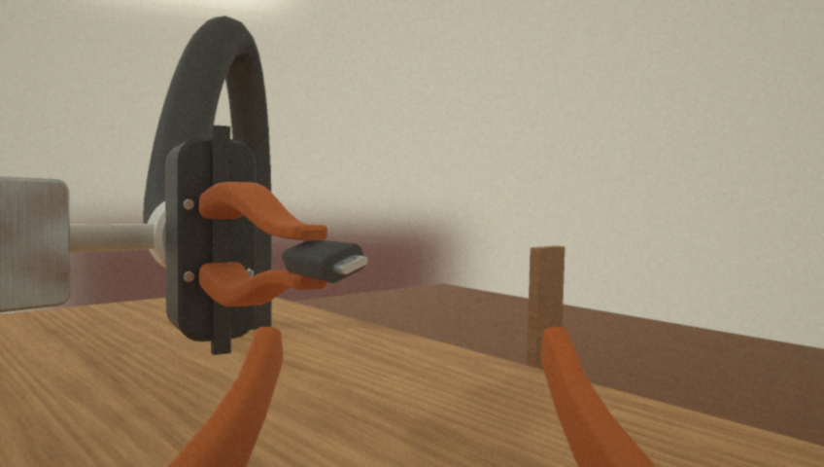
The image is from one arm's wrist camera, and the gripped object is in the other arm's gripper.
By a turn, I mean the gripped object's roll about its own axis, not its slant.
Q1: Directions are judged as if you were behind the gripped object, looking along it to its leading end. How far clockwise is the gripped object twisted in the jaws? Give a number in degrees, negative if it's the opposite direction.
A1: 23
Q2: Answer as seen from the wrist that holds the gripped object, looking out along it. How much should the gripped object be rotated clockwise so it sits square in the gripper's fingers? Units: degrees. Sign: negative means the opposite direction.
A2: -23
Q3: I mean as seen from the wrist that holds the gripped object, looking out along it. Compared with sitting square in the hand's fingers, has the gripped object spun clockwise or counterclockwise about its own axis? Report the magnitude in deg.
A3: Clockwise, 23 deg
